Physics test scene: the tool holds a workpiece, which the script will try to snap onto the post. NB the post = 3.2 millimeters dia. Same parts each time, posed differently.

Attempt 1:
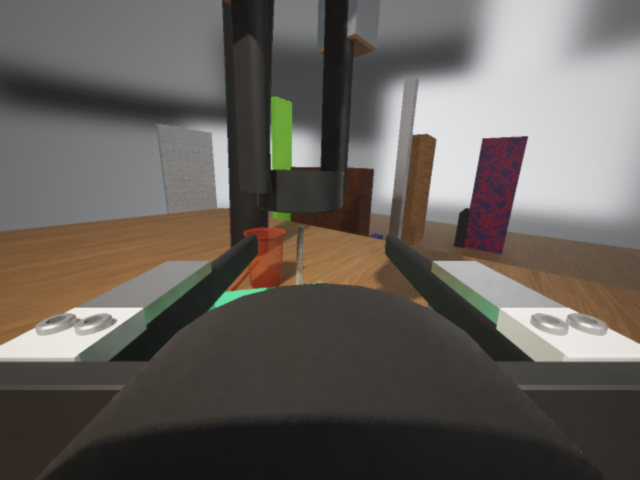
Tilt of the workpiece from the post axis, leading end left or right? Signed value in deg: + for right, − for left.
0.0

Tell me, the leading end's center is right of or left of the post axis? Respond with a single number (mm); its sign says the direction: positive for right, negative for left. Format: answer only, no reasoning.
0.0

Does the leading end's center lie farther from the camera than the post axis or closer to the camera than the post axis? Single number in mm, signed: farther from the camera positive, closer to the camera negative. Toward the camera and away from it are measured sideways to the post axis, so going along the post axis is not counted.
0.0

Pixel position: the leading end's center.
(300, 206)

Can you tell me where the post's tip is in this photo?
(300, 226)

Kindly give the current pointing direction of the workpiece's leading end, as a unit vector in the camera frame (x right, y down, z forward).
[-0.03, 0.97, 0.24]

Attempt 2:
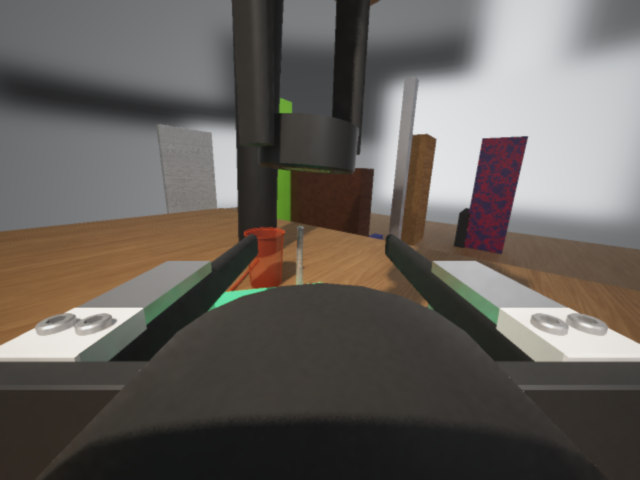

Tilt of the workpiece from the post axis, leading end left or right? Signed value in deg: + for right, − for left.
-2.8

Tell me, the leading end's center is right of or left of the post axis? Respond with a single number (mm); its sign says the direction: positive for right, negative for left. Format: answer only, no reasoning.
2.8

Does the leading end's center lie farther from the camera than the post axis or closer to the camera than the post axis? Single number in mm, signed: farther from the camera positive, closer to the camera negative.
-9.8

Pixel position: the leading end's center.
(307, 170)

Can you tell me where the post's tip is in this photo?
(300, 226)

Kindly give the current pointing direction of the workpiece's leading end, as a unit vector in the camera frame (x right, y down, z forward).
[-0.08, 0.98, 0.19]

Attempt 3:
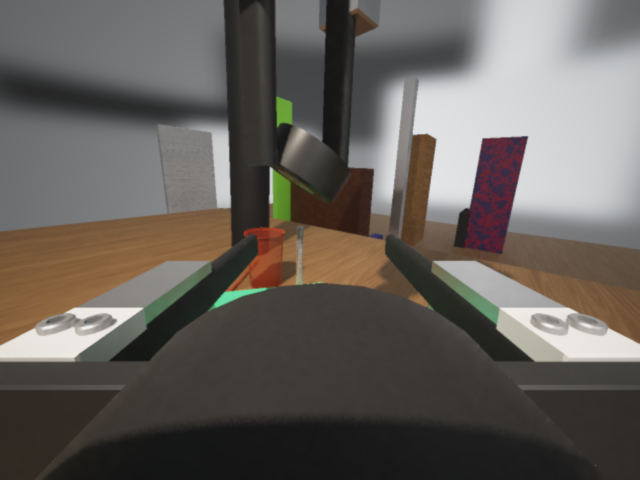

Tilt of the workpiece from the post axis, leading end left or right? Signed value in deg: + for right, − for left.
-32.1

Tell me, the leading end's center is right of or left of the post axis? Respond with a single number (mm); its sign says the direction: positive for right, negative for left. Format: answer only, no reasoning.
-2.1

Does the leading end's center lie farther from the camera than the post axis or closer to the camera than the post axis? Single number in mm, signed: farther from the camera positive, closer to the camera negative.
2.0

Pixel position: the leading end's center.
(296, 182)

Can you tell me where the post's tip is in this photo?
(300, 226)

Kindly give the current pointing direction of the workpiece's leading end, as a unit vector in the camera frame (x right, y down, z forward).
[-0.54, 0.84, 0.03]

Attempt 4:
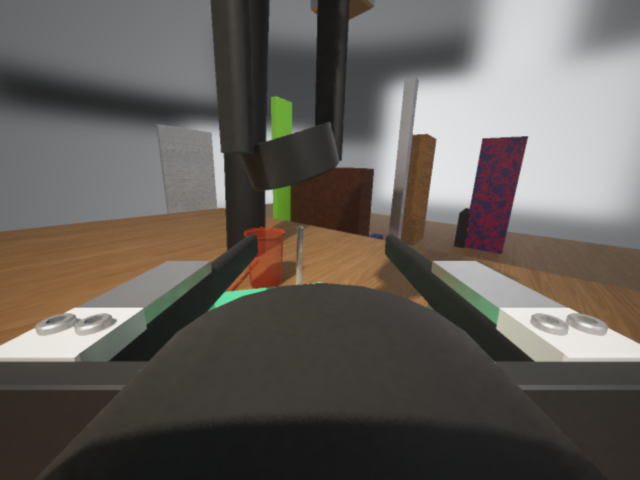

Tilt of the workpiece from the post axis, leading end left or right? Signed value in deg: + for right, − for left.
18.3

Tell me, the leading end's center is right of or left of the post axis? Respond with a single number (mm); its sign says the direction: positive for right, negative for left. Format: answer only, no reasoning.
-1.8

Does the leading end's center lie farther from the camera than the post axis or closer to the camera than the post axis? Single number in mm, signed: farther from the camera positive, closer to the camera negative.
-3.9

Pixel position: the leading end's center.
(296, 175)

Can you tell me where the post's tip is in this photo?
(300, 226)

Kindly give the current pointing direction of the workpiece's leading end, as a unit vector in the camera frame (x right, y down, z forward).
[0.27, 0.88, 0.40]

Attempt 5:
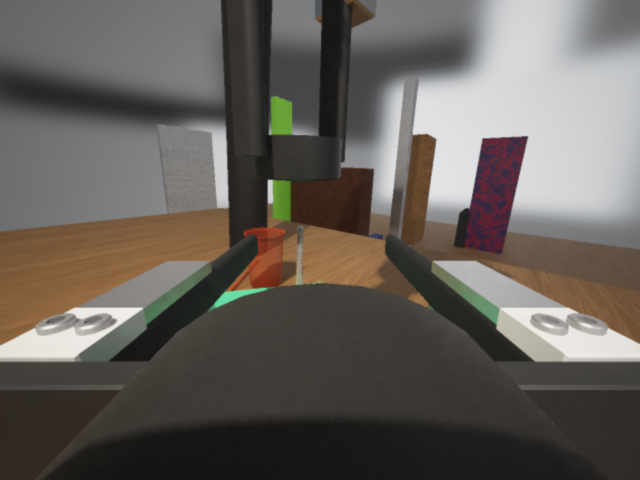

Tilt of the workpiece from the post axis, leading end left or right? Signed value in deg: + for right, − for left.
0.9

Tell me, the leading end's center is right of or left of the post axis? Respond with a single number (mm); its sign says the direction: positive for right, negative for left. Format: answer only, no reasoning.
-1.2

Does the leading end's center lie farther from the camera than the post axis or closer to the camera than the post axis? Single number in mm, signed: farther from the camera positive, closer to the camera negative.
1.4

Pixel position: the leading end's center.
(298, 177)

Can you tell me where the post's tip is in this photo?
(300, 226)

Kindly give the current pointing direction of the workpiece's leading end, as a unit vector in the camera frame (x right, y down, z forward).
[-0.02, 0.96, 0.29]

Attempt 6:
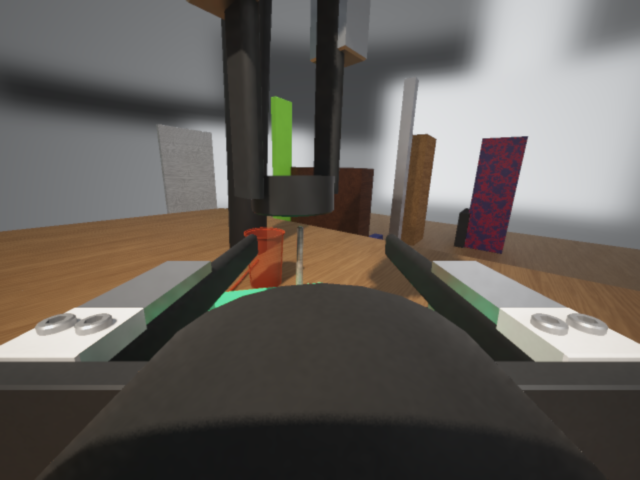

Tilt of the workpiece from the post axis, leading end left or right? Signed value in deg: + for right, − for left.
1.4

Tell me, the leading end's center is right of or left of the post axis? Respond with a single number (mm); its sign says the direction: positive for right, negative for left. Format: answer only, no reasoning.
-3.2

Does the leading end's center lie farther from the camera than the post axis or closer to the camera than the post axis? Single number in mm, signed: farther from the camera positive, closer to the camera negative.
4.0

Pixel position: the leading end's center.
(293, 210)

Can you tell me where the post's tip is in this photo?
(300, 226)

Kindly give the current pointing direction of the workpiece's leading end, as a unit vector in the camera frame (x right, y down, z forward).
[0.00, 0.98, 0.21]
